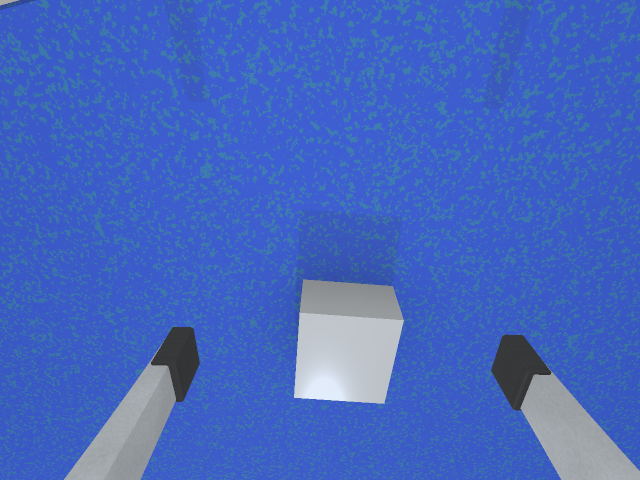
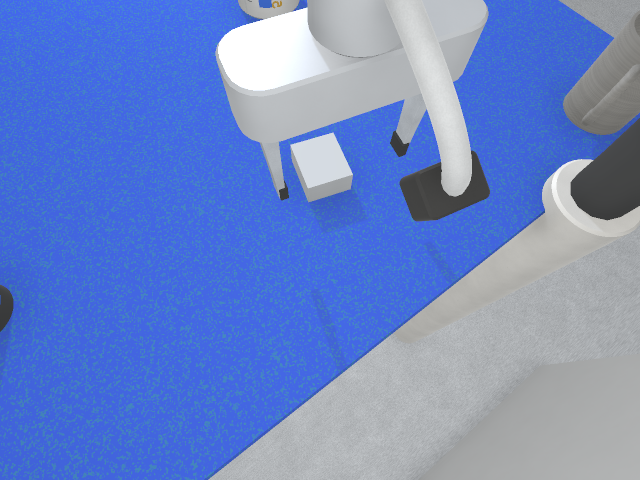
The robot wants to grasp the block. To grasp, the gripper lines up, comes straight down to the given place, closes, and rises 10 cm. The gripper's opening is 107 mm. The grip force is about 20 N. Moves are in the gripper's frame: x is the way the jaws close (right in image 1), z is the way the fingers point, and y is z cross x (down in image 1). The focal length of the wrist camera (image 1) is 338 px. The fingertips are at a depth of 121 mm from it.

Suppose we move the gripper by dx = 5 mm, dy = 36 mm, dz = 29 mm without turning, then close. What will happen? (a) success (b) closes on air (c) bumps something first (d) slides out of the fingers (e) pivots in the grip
b

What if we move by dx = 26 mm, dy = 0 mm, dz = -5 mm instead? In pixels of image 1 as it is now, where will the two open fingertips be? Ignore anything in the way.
[267, 358] and [578, 365]

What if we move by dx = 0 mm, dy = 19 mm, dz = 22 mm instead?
[220, 342] and [462, 348]

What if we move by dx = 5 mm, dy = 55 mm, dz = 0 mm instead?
[226, 443] and [476, 449]

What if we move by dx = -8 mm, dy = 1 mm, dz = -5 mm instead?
[168, 357] and [477, 364]
